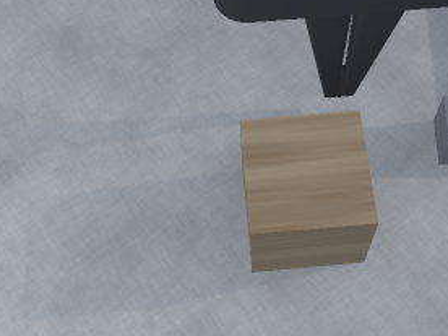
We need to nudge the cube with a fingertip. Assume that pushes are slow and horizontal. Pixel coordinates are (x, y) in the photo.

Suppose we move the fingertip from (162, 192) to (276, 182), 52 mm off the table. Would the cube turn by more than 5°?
No
